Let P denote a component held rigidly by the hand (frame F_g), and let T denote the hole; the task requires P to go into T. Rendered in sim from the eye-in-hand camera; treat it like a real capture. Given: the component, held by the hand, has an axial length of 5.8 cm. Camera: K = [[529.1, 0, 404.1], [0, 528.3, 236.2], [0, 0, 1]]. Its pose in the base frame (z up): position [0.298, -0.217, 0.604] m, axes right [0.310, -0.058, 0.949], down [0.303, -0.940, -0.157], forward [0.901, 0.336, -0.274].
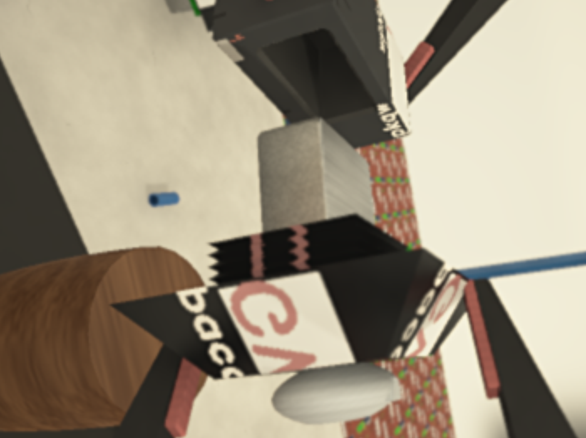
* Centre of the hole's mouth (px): (322, 83)
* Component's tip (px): (317, 147)
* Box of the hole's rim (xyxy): [259, 31, 375, 124]
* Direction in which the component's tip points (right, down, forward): [-0.12, -0.96, 0.24]
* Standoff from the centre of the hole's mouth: 13.8 mm
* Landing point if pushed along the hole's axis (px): (316, 97)
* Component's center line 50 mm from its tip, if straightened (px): (322, 375)

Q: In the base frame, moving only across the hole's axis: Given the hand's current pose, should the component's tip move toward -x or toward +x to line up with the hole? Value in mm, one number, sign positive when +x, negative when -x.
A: -3.9

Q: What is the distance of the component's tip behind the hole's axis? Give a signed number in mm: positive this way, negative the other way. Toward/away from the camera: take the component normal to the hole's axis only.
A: 5.1

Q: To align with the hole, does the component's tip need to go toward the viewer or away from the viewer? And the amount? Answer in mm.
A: Toward, 5.1 mm

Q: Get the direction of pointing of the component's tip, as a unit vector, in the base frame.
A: [-0.11, 0.99, -0.03]

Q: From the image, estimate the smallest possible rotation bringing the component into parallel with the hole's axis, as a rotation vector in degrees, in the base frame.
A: [-1, 0, -9]

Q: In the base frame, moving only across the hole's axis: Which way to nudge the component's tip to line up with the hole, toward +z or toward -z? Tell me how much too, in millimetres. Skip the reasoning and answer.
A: +z, 3.6 mm

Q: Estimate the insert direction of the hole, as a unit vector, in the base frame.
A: [0.04, 1.00, -0.04]

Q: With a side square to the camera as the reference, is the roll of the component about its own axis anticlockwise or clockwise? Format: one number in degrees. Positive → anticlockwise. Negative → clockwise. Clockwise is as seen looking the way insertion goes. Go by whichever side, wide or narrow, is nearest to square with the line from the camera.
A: 24

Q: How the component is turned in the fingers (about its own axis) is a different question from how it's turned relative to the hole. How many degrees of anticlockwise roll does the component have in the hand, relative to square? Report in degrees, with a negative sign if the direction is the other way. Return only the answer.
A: 16

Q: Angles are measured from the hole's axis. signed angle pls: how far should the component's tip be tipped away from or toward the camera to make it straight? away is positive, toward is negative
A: +8°

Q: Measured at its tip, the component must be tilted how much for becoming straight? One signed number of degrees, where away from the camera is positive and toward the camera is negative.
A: +8°

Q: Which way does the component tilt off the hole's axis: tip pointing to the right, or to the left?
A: Left
